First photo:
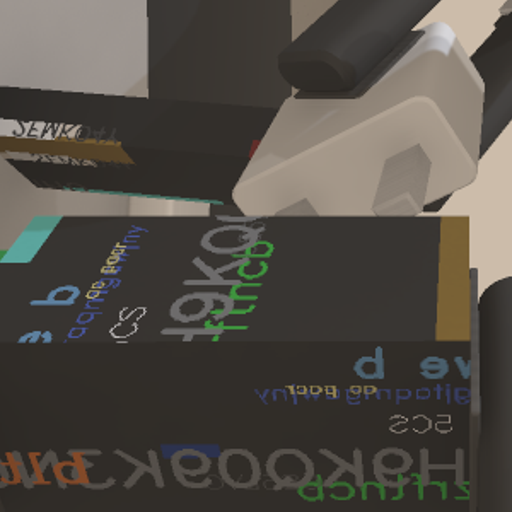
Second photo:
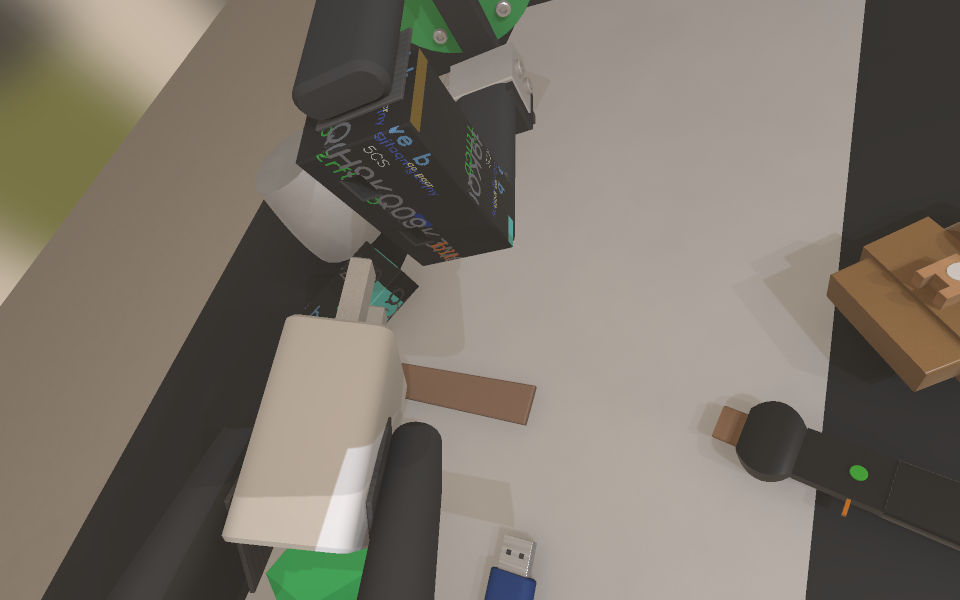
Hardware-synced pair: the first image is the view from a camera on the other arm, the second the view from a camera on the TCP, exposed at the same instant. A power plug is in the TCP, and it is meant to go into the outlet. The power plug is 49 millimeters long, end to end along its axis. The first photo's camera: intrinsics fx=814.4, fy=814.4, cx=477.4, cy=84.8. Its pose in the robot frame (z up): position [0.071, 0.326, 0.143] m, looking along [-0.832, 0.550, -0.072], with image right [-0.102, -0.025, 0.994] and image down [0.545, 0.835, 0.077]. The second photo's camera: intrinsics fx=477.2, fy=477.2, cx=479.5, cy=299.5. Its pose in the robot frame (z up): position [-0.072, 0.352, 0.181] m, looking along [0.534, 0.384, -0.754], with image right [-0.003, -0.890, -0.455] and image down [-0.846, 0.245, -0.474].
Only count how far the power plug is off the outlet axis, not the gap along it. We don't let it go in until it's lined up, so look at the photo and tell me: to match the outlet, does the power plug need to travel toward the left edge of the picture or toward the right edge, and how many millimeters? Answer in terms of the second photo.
Toward the right edge, 2.0 mm
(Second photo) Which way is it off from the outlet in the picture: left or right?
Left
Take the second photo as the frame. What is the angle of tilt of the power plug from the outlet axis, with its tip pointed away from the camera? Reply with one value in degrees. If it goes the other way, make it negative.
+1
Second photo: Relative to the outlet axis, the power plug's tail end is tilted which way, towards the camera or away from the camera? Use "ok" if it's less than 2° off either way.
ok
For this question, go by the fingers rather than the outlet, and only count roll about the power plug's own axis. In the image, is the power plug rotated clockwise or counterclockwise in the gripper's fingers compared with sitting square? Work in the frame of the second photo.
clockwise
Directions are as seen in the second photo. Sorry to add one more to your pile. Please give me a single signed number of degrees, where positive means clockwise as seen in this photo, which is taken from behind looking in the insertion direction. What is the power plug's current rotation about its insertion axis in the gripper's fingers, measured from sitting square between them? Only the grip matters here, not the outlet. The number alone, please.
2
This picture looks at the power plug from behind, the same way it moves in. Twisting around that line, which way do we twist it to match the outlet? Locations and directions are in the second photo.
Counterclockwise.
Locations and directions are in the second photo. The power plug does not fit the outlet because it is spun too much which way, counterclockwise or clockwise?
clockwise
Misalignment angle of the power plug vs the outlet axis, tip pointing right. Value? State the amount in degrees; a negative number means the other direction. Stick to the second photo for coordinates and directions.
+4
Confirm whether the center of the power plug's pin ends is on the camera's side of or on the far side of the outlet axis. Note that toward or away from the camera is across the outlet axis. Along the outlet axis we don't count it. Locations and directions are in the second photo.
Camera's side
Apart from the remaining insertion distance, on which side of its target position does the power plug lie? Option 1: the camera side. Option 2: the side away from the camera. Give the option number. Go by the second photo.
1
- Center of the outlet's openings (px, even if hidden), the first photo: (285,347)
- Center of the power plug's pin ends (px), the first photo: (333,241)
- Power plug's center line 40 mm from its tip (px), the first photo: (375,117)
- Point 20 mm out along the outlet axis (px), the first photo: (312,245)
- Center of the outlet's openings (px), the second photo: (391,214)
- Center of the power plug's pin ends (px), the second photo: (371,289)
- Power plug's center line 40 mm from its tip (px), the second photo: (328,486)
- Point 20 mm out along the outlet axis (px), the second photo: (381,290)
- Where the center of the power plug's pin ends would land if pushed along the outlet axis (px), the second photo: (383,208)
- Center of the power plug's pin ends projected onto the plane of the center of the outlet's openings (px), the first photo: (309,348)
